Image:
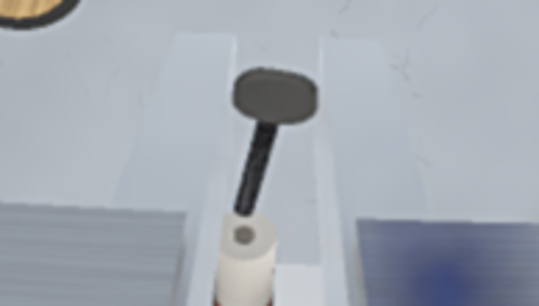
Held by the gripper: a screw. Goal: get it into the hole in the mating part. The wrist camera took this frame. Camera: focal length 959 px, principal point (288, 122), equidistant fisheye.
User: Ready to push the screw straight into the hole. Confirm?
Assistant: No. Swing the screw's rear end 10 degrees to the left, pivoting on its tip. Then push it straight in.
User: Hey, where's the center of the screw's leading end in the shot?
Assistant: (243, 210)
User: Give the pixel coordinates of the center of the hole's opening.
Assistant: (244, 235)
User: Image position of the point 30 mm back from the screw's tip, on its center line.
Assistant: (276, 95)
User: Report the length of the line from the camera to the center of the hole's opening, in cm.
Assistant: 18.3 cm
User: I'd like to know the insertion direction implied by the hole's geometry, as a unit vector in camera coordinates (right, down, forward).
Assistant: [-0.04, 0.70, 0.71]
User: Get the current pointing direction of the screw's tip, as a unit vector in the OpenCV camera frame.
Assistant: [-0.21, 0.69, 0.70]
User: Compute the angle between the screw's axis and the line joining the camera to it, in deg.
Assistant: 40 degrees
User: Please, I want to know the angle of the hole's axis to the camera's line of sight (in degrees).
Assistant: 38 degrees
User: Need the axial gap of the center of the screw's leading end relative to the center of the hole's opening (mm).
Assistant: 7.1 mm
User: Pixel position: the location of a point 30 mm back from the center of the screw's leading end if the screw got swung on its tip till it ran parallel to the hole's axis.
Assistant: (245, 93)
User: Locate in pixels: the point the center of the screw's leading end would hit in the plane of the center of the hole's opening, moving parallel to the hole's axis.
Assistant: (243, 233)
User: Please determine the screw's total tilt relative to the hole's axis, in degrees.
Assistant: 10 degrees
